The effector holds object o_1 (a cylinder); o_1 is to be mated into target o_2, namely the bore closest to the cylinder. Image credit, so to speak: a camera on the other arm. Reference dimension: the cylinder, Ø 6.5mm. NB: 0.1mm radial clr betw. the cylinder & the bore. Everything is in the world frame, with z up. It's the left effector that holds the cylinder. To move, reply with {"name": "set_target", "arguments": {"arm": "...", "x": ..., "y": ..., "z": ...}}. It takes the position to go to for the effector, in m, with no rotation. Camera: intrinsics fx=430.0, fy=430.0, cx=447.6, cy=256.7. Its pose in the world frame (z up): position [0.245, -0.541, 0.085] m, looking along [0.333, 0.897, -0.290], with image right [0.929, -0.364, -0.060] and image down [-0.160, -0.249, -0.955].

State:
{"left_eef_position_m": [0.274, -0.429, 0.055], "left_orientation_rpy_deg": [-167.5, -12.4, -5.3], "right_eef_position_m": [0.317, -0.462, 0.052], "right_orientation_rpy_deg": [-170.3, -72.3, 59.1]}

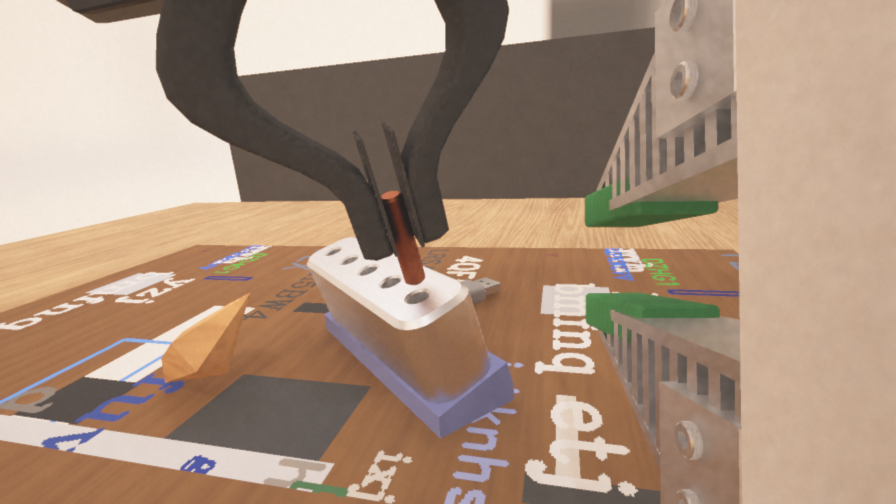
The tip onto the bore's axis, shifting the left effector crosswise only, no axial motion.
{"name": "set_target", "arguments": {"arm": "left", "x": 0.272, "y": -0.434, "z": 0.054}}
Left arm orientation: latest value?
[-167.5, -12.4, -5.3]
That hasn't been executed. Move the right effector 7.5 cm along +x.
{"name": "set_target", "arguments": {"arm": "right", "x": 0.392, "y": -0.462, "z": 0.052}}
